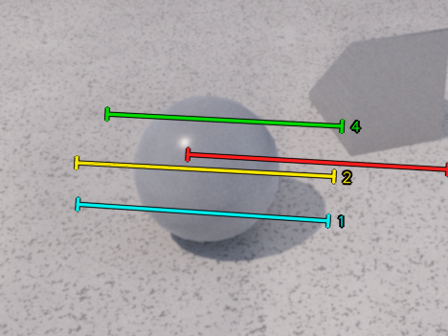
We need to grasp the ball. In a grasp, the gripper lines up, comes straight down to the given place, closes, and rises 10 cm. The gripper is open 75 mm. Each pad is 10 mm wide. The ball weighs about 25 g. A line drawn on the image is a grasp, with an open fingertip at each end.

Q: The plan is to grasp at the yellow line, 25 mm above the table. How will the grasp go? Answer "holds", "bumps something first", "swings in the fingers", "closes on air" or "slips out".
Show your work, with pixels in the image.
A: Open fingertips: [76, 162] and [334, 176]
Way in: clear.
The fingers overlap it by 18 mm from their tips.
Width at the pads: 40 mm
Once gripped, the pads press on it about 15° from head-on.
Weight: about 25 g
Center of mass: [207, 168], 7 mm horizontally from the middle of where it's gripped
The pads can hold that.
Answer: holds
